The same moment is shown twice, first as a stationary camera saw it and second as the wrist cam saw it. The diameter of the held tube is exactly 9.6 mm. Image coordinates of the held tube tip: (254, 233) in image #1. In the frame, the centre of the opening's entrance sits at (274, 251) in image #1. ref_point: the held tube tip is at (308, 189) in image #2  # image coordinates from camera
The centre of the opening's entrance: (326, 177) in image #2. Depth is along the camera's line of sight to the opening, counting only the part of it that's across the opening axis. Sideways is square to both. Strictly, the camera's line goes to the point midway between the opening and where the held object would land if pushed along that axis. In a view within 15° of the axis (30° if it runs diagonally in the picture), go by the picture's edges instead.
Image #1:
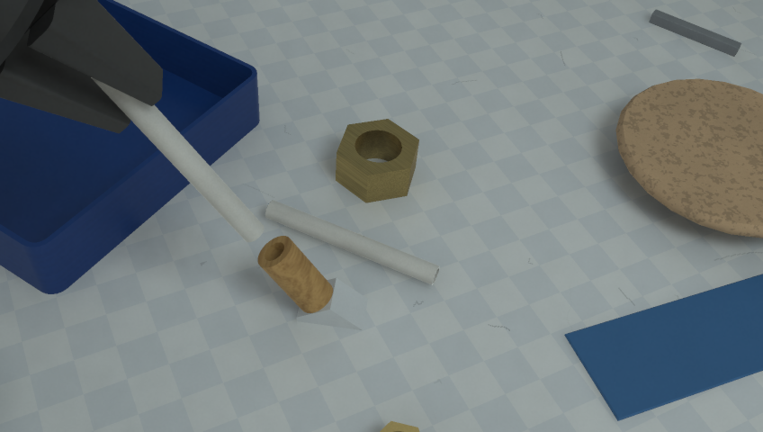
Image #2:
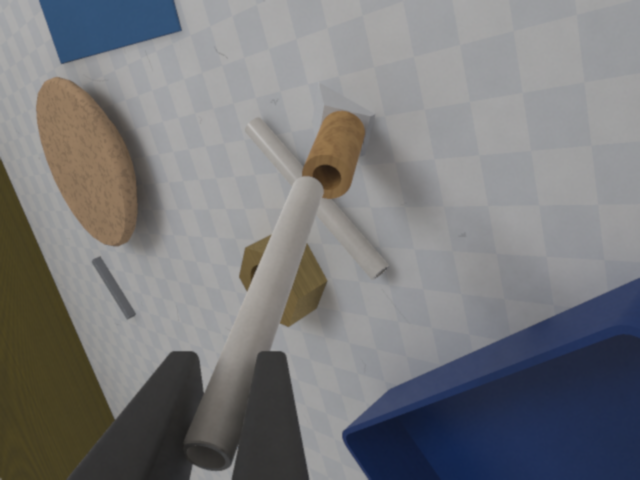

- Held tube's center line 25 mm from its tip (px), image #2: (289, 239)
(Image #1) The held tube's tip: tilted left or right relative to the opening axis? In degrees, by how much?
0 deg
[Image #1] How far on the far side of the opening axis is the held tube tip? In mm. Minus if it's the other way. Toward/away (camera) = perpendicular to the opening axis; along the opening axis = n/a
-6
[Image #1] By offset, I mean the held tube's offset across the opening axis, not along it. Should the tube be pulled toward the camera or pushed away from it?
pushed
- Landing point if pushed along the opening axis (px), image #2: (319, 161)
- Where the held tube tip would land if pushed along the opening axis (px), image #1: (278, 259)
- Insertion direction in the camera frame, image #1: [0.48, 0.64, 0.61]
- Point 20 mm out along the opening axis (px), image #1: (247, 221)
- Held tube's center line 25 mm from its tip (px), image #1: (216, 192)
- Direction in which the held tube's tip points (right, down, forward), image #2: [0.19, -0.61, 0.77]
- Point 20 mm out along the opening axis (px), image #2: (315, 211)
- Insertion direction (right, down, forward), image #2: [0.19, -0.61, 0.77]
